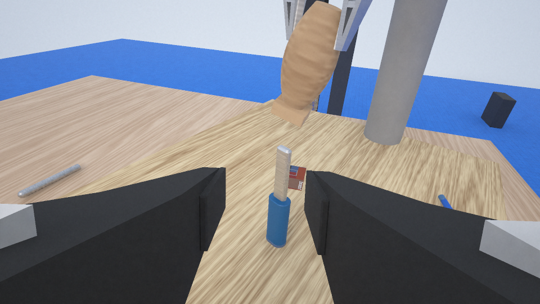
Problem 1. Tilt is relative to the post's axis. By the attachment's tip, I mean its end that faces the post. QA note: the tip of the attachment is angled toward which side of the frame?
Left

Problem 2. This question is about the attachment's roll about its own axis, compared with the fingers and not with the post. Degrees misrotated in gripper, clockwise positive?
-21°

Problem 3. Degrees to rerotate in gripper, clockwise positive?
+21°

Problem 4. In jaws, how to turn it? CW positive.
+21°

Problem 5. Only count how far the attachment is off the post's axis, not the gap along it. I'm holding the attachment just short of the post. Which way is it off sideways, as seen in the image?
Right.

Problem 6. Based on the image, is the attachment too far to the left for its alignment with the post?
No

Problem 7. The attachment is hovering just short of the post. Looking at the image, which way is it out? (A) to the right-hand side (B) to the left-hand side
A

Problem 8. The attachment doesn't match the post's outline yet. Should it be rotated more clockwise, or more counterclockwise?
It should be rotated more clockwise.

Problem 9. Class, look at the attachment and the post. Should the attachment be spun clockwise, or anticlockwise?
clockwise

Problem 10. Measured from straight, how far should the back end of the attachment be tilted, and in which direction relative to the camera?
11°, away from the camera

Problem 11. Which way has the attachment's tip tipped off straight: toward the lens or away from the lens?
Away from the lens, by 11°.
